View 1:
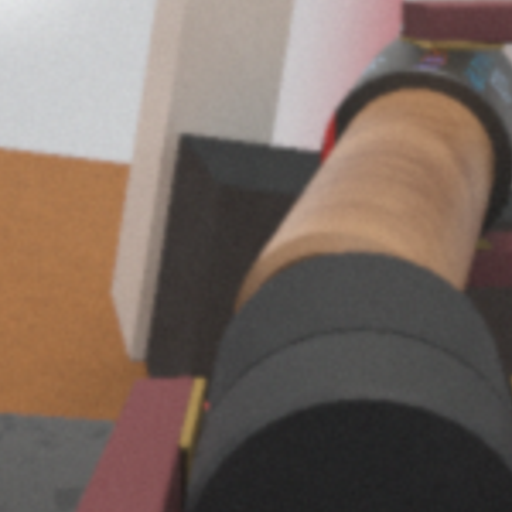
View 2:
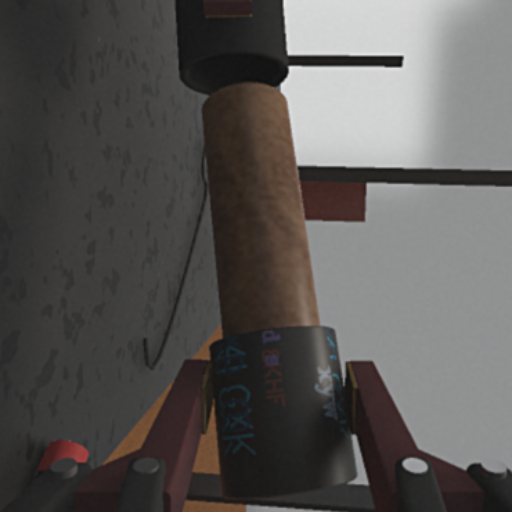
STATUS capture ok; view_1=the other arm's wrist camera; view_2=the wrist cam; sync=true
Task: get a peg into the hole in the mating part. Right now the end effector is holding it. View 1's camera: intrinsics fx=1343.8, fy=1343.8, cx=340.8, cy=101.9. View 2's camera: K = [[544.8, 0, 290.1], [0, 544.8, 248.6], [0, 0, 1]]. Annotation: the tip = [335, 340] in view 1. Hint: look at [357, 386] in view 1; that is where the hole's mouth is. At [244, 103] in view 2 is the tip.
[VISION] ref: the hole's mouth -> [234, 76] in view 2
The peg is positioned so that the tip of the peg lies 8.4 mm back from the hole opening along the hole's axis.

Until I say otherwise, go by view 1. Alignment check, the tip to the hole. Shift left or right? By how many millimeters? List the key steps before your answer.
Tip at [335, 340], hole at [357, 386]
Gap along the axis ≈ 8.4 mm
Pushed straight in, it lands at [335, 366]
Its miss has a component of 21.4 px left
Scale that way ≈ 8.06 px/mm
Offset = 21.4 / 8.06 = 2.7 mm
So: Right, 2.7 mm

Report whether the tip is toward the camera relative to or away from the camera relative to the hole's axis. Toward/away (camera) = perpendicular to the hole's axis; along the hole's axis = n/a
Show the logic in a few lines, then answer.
View 1: tip at [335, 340], hole at [357, 386]
View 2: tip at [244, 103], hole at [234, 76]
Let g be the gap along the axis, d the offset away from view 1's camera, and s the offset to the right in view 1
s ≈ -2.7 mm
In view 1 it looks 5.9 mm out along the axis: 0.42 g - 0.91 d - 0.02 s = 5.9
In view 2 it looks 8.7 mm out along the axis: 0.91 g - 0.01 d - 0.41 s = 8.7
Solving: g = 8.3 mm, d = -2.6 mm
So: Toward

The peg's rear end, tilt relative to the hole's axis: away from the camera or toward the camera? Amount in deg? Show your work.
Tip at [335, 340]
50 mm back along its center line: [394, 213]
If it were straight, that would be at [336, 222]
The difference has a component of 10.0 px toward the camera
At about 5.77 px/mm, that's 10.0 / 5.77 = 1.7 mm
Its rear end leans asin(1.7 / 50) = 2° that way, so its tip points away from the camera
So: Toward, 2 degrees

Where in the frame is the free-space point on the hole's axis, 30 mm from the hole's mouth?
[354, 299]

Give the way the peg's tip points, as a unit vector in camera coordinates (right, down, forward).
[-0.19, 0.25, -0.95]

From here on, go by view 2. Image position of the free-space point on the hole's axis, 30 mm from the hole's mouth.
[240, 166]

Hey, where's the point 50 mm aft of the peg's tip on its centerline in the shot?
[261, 247]

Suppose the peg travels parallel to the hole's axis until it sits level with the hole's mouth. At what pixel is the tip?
[242, 79]

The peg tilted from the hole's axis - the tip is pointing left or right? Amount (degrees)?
Left, 2 degrees

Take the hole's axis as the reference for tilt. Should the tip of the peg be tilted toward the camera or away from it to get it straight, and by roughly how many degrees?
Toward the camera, 11°
